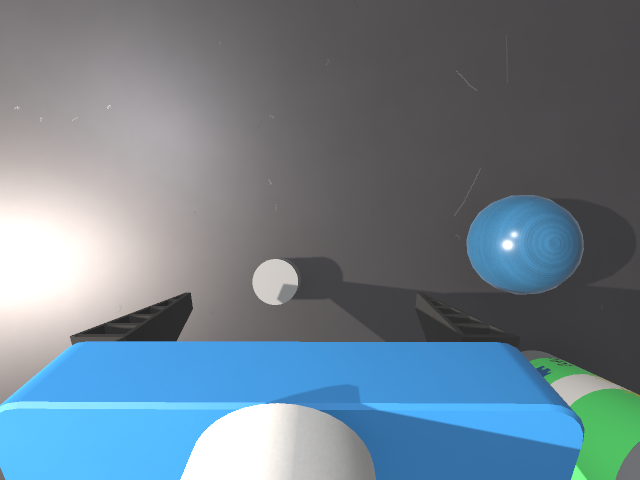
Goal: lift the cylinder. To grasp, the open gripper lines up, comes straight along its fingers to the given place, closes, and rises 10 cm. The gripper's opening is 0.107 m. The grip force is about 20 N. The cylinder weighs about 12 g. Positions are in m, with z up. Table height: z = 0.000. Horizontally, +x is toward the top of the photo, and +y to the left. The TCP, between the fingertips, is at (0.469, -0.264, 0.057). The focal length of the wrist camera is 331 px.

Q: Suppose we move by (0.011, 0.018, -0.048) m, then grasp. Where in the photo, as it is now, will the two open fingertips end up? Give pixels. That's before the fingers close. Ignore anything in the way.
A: (193, 271) and (364, 271)

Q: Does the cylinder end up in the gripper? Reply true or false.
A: true

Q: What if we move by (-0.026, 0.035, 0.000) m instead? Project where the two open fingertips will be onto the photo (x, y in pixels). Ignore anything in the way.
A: (118, 355) and (342, 356)

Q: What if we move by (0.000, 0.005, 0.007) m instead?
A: (174, 302) and (408, 302)

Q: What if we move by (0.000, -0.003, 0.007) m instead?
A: (193, 302) and (427, 302)

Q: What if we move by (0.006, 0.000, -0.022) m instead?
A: (208, 283) and (404, 283)
